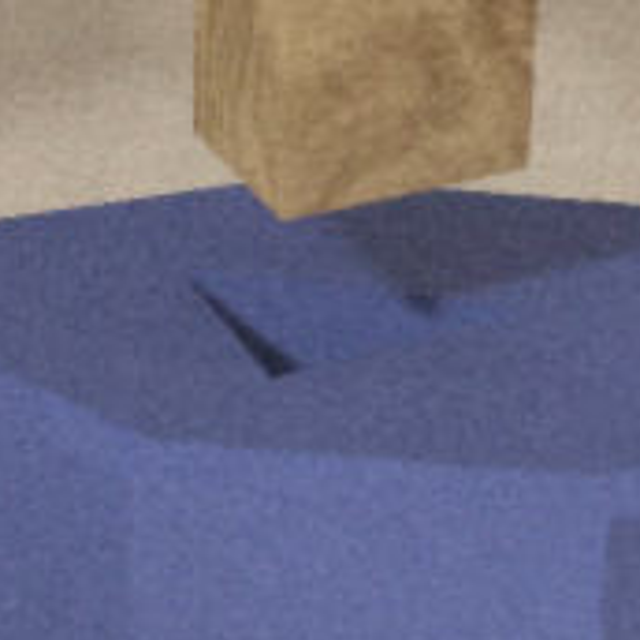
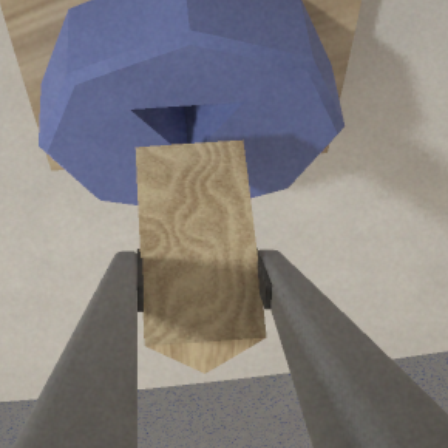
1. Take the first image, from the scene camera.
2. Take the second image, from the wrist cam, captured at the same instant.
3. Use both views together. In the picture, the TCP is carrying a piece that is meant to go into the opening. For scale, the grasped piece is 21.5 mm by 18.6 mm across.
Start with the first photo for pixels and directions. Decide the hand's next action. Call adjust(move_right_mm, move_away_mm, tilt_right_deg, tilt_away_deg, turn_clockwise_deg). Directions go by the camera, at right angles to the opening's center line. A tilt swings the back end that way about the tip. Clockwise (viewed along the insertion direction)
adjust(-0.1, 0.1, 0, 0, 0)
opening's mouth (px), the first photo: (328, 316)
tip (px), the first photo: (335, 171)
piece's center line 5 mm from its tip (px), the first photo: (338, 89)
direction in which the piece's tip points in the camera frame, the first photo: [-0.07, 0.90, 0.43]
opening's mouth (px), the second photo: (187, 124)
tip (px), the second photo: (189, 160)
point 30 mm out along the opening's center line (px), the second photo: (197, 251)
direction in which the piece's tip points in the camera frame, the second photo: [-0.04, -0.89, 0.45]
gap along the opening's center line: 9 mm
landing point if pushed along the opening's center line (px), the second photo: (186, 125)
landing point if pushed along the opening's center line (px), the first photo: (329, 316)

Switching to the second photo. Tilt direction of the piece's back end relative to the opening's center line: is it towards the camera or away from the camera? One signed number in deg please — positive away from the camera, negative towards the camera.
0
